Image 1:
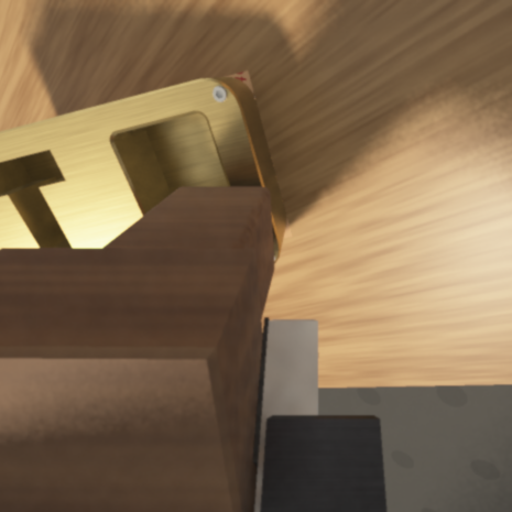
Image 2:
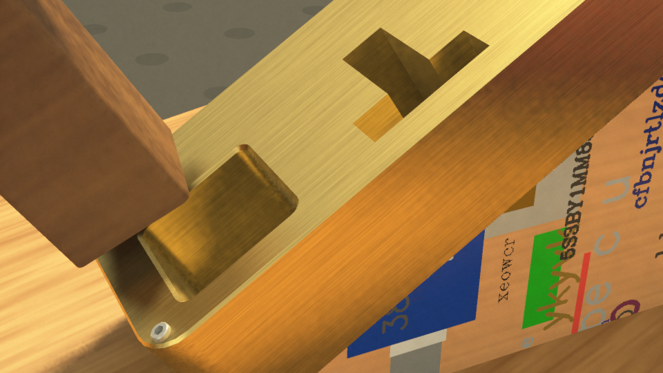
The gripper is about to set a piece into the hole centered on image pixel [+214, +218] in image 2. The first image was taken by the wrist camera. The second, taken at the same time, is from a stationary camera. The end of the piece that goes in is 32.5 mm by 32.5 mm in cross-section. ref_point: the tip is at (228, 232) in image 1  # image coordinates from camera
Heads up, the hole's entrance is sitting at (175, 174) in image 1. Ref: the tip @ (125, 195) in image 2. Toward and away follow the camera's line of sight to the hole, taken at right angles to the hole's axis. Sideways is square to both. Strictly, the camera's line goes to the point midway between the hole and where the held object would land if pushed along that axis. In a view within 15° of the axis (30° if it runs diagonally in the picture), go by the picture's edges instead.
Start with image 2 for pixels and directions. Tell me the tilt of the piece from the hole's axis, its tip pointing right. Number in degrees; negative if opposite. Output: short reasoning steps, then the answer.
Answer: Tip at (125, 195)
30 mm back along its center line: (48, 113)
If it were straight, that would be at (47, 113)
The difference has a component of 0.8 px right
At about 4.42 px/mm, that's 0.8 / 4.42 = 0.2 mm
Its rear end leans asin(0.2 / 30) = 0° that way
So: 0

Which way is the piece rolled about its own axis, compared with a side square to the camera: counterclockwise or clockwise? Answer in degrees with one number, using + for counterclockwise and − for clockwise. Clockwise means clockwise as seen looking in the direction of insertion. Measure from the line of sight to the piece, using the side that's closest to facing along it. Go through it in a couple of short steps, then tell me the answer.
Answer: Across its tip, its midline runs from (71, 229) to (179, 160)
Square to the camera, that would run from (75, 240) to (173, 151)
So it's rolled about 18° clockwise
So: -18

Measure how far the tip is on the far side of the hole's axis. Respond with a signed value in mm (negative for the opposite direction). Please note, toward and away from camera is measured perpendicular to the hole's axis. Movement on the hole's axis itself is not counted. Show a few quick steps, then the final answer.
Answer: Image 2: tip at (125, 195), hole at (214, 218)
Image 1: tip at (228, 232), hole at (175, 174)
Let g be the gap along the axis, d the offset away from image 2's camera, and s the offset to the right in image 2
s ≈ -11.9 mm
In image 2 it looks 18.8 mm out along the axis: 0.81 g + 0.58 d + 0.02 s = 18.8
In image 1 it looks 25.5 mm across the axis (down is positive): 0.97 d - 0.26 s = 25.5
Solving: g = 7.0 mm, d = 23.1 mm
So: 23.1

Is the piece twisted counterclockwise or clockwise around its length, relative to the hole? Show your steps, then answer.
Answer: Across its tip, its midline runs from (71, 229) to (179, 160)
Matched to the hole, that would run from (73, 237) to (176, 153)
So it's rolled about 12° clockwise
So: Clockwise

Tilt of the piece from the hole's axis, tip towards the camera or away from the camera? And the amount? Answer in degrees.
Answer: 1 deg away

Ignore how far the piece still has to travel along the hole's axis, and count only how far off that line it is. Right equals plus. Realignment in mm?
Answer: 11.9 mm

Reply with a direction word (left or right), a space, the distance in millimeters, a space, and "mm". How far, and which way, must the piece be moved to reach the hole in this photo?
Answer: right 11.9 mm
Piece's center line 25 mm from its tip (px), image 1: (212, 258)
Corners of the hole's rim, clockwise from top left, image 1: (109, 135), (202, 111), (235, 210), (151, 229)
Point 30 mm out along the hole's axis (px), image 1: (144, 196)
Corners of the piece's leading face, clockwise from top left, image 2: (66, 191), (169, 125), (190, 198), (76, 271)
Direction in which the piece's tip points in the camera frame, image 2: [0.46, 0.63, 0.63]
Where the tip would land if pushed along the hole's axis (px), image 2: (141, 211)
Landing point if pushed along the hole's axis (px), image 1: (231, 226)

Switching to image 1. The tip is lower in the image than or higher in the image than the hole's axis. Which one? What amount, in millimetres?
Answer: 18.9 mm lower

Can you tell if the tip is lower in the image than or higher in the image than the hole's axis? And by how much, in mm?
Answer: 18.9 mm lower
